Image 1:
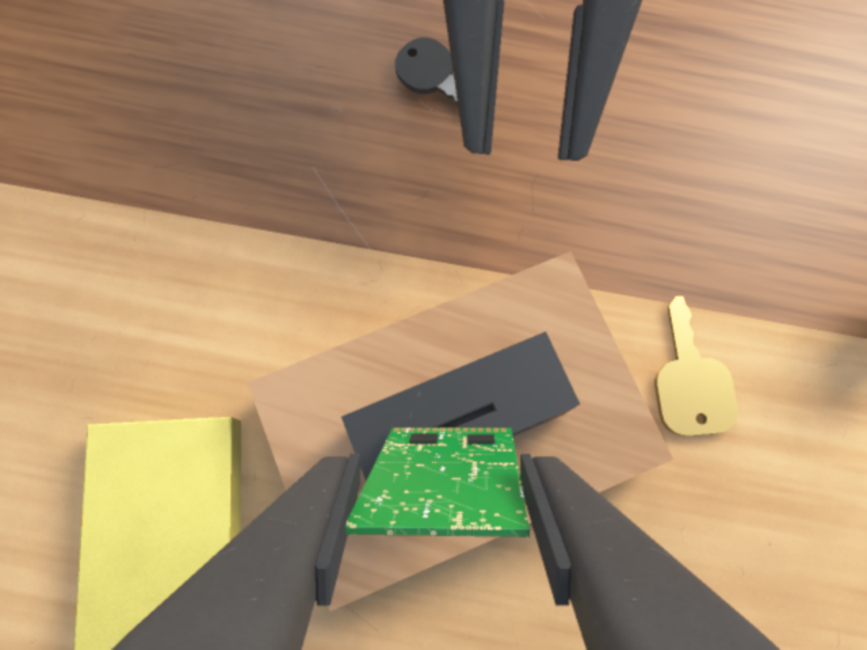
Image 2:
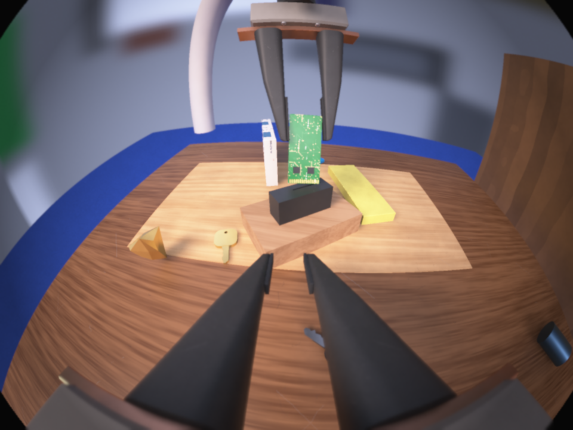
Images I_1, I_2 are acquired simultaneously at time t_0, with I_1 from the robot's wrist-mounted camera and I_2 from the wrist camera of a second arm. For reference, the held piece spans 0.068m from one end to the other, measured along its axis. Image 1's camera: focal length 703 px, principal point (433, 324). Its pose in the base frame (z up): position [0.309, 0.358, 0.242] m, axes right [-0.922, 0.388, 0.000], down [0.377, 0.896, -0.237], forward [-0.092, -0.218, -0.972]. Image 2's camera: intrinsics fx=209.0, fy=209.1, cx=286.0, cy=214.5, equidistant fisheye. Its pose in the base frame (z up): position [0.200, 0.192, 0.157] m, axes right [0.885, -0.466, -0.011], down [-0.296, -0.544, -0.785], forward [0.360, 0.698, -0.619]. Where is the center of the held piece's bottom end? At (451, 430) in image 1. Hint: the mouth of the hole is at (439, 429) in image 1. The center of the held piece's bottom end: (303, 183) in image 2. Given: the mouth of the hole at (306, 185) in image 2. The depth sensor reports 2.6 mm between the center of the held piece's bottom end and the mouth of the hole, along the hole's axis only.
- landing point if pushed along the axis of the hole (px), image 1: (451, 431)
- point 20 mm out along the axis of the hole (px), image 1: (440, 422)
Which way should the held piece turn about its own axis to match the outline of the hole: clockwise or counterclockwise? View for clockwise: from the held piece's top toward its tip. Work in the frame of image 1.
counterclockwise
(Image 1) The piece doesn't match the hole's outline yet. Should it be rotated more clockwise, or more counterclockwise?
It should be rotated more counterclockwise.
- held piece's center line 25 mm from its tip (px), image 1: (447, 458)
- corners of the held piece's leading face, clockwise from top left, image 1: (392, 427), (511, 427), (511, 433), (393, 433)
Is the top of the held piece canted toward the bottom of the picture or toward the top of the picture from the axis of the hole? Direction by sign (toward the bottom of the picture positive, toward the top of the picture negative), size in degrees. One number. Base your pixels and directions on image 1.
20
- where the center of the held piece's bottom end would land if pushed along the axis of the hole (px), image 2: (303, 185)
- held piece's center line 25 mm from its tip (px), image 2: (304, 158)
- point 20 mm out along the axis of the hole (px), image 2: (307, 167)
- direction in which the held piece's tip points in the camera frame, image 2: [-0.02, 0.95, 0.32]
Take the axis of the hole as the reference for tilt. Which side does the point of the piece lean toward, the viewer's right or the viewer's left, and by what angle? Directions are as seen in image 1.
The viewer's right, 4°
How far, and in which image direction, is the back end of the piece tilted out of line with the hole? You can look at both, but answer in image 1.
4° to the left
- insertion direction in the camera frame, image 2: [0.01, 0.79, 0.62]
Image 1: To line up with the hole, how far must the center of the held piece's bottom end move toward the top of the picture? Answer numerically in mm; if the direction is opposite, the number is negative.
0
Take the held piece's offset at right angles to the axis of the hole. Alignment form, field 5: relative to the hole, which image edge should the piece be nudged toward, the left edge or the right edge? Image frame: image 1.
Left edge
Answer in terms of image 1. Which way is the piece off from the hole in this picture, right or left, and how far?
Right, 3 mm
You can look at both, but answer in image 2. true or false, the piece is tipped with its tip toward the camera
true
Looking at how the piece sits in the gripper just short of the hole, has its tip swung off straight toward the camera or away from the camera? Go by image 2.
Its tip has swung 20° toward the camera.
